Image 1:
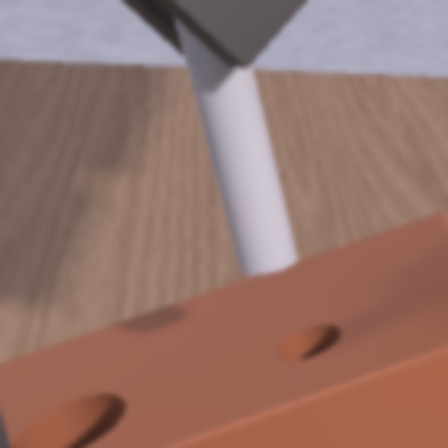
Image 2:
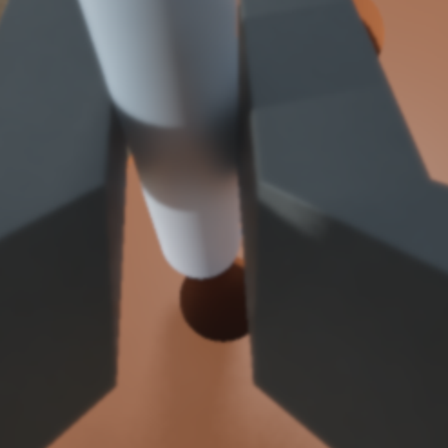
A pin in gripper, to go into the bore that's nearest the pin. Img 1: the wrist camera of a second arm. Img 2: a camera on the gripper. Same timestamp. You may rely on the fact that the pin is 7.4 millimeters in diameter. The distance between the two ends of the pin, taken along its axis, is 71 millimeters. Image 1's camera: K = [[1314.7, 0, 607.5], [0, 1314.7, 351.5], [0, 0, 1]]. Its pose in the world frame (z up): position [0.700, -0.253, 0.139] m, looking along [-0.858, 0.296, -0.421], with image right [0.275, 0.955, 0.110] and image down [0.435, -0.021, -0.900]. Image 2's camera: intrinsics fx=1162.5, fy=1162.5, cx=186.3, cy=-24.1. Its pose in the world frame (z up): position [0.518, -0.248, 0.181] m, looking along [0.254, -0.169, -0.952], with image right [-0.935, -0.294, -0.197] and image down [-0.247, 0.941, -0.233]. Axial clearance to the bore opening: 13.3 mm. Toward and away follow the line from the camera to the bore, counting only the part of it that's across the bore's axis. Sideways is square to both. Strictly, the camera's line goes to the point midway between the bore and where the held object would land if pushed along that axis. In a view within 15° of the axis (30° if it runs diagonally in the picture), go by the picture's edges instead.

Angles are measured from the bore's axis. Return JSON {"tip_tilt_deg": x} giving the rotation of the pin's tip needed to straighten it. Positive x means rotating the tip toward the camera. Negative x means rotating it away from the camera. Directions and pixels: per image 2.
{"tip_tilt_deg": 9}
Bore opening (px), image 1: (309, 342)
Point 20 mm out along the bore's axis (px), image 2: (211, 223)
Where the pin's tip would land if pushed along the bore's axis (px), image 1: (304, 350)
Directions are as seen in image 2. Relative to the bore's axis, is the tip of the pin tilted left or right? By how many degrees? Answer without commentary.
0 degrees
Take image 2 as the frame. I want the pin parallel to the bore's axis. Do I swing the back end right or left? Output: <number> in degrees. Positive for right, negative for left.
0
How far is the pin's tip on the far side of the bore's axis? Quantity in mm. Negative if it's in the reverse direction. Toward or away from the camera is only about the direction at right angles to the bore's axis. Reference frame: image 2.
1.6
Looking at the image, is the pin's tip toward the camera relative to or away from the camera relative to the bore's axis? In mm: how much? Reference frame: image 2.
Away, 1.6 mm
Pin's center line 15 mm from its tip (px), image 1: (240, 151)
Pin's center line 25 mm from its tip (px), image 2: (188, 166)
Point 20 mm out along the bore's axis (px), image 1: (254, 211)
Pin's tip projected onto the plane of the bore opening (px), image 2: (209, 284)
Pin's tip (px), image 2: (200, 237)
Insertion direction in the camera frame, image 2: [0.08, 0.55, 0.83]
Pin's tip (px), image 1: (268, 264)
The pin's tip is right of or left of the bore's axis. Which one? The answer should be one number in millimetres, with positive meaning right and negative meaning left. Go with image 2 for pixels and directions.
-1.1
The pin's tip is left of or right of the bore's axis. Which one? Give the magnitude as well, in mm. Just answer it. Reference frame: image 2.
Left, 1.1 mm
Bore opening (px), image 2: (223, 297)
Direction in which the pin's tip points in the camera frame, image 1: [0.13, 0.91, 0.40]
